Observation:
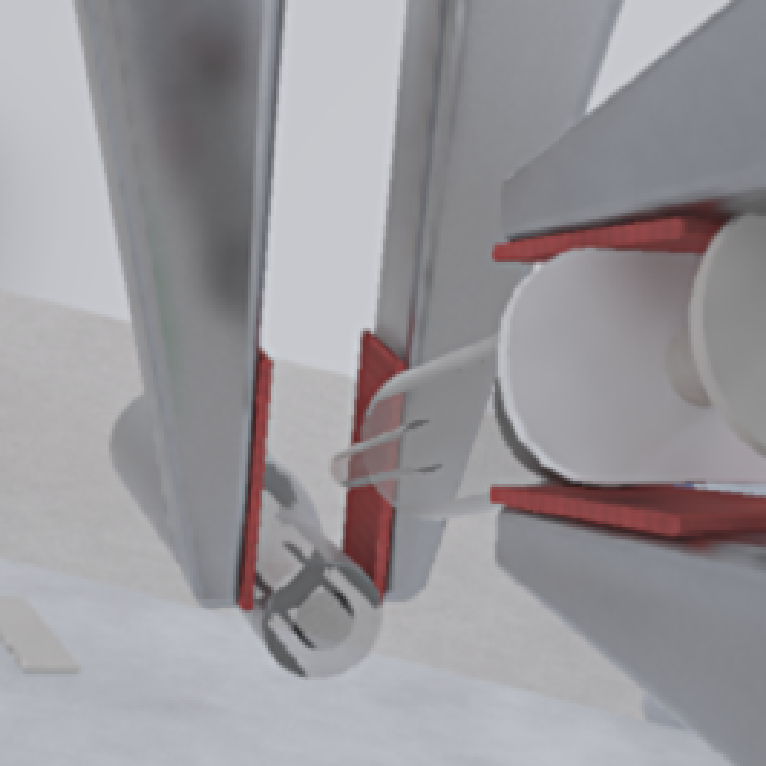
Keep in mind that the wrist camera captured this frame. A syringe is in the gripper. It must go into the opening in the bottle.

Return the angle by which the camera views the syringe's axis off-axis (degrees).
19
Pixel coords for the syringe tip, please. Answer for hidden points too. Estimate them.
(348, 468)
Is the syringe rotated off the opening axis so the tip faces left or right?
Left
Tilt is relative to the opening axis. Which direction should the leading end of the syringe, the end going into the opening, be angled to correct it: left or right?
right
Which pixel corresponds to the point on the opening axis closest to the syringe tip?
(340, 638)
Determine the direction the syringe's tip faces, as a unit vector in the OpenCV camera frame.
[-0.48, 0.14, 0.87]
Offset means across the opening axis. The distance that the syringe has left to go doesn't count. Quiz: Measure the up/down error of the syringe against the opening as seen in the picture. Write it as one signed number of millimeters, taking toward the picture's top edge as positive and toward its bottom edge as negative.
+18 mm
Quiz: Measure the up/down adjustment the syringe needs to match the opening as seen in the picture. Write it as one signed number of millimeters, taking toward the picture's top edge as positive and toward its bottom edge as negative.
-18 mm
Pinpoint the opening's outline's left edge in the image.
(293, 624)
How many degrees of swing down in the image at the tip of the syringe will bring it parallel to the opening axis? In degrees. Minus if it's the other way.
-17
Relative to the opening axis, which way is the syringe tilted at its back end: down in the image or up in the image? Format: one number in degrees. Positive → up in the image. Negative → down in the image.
17
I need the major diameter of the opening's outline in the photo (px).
63
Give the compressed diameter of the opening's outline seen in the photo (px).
57
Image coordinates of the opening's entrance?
(324, 620)
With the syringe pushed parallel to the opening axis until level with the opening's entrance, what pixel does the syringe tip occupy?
(332, 455)
